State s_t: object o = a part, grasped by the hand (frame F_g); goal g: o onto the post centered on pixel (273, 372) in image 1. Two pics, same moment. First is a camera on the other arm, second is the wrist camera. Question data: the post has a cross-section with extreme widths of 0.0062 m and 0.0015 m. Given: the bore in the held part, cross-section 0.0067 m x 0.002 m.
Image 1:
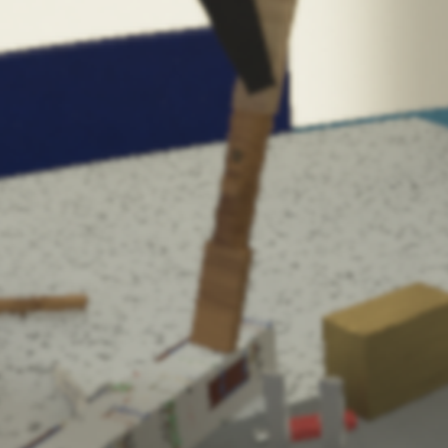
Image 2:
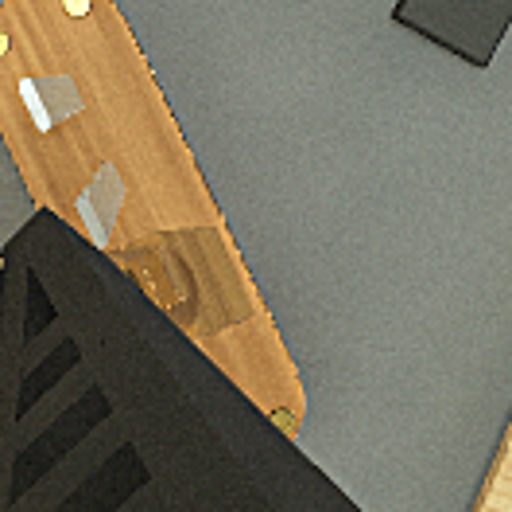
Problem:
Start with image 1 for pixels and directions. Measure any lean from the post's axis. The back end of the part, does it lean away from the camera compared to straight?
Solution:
Yes
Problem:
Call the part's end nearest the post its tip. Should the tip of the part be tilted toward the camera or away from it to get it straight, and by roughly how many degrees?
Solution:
Away from the camera, 5°
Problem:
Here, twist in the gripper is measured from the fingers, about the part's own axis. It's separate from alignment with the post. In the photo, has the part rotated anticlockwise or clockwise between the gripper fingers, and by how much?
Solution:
It has rotated 19° clockwise between the fingers.
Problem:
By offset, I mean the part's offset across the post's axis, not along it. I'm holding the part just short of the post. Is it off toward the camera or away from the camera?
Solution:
It's off toward the camera.
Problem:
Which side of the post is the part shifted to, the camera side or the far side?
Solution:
The camera side, 4 mm.
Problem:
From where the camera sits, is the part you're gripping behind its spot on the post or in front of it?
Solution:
In front
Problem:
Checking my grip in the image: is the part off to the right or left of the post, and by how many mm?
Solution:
Left, 14 mm
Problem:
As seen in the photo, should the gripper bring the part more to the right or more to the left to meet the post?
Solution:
It should bring it more to the right.
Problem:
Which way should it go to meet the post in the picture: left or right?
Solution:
Right
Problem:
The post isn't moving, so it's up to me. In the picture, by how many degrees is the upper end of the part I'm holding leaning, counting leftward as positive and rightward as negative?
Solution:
-14°
